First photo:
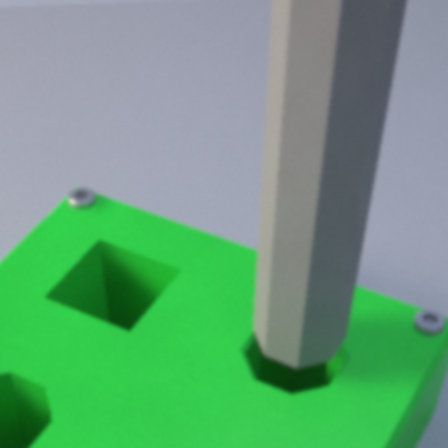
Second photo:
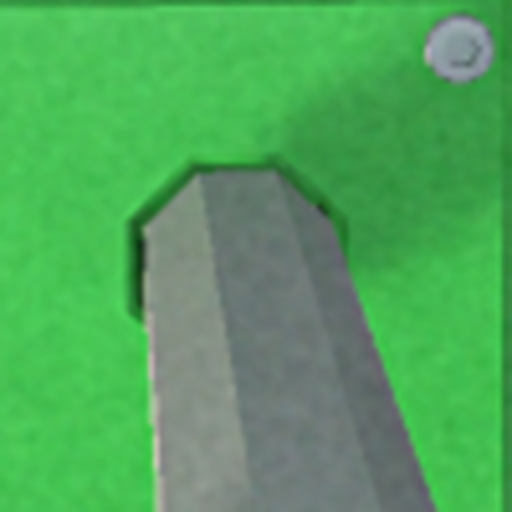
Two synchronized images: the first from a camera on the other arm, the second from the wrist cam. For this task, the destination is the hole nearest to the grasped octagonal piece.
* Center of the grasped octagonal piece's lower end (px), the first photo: [299, 332]
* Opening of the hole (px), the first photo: [295, 353]
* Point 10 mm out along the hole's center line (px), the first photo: [298, 318]
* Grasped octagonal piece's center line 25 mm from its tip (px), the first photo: [311, 237]
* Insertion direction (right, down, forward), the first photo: [0.01, 0.60, 0.80]
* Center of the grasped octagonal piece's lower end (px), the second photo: [238, 263]
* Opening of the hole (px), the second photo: [236, 264]
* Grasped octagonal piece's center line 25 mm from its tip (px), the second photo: [257, 356]
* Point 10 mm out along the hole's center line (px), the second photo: [240, 293]
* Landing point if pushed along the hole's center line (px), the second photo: [237, 250]
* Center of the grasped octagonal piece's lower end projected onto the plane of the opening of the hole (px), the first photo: [298, 349]
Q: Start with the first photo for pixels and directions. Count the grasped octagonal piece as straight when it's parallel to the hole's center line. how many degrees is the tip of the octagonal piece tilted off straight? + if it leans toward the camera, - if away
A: -3°
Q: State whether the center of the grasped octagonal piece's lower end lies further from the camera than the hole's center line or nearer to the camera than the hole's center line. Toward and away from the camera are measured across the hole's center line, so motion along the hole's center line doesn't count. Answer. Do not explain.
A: Further
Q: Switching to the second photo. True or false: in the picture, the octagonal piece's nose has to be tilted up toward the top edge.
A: False
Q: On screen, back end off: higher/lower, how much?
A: Lower, 2°
